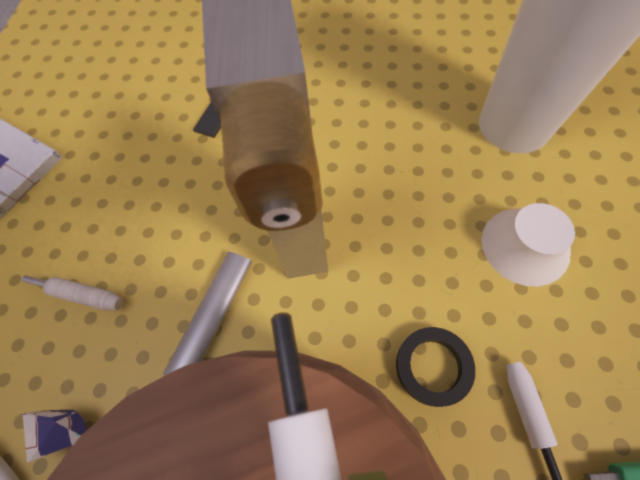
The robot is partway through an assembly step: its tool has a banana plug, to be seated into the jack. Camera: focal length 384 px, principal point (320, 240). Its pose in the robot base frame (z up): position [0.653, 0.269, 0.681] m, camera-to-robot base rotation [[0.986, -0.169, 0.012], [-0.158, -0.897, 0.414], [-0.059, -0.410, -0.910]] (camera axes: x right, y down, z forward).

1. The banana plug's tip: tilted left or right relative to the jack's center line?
Left
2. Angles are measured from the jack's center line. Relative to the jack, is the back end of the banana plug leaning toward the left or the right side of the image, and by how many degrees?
Toward the right side, 3 degrees
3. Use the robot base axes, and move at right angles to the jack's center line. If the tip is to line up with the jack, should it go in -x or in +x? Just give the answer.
+x
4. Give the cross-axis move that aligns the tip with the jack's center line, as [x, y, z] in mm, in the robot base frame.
[1.6, 0.0, -11.6]
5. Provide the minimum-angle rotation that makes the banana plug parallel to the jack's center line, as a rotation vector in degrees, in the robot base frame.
[-1, 0, -3]
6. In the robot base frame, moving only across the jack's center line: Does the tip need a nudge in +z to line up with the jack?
No
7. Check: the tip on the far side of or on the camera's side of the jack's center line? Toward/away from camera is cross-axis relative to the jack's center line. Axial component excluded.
Camera's side
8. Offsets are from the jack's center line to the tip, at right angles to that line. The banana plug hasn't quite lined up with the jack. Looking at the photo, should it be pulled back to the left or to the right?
It should be pulled back to the right.
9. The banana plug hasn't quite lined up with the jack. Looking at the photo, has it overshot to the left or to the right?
It has overshot to the left.
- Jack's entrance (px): (281, 218)
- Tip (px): (280, 314)
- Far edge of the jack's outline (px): (281, 222)
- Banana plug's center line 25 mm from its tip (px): (305, 461)
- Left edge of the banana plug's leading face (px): (273, 315)
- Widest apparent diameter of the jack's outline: 17 px
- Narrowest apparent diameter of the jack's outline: 8 px
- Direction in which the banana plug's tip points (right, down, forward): [-0.21, -0.89, 0.40]
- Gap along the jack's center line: 2.70 cm
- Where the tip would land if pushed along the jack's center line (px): (266, 195)
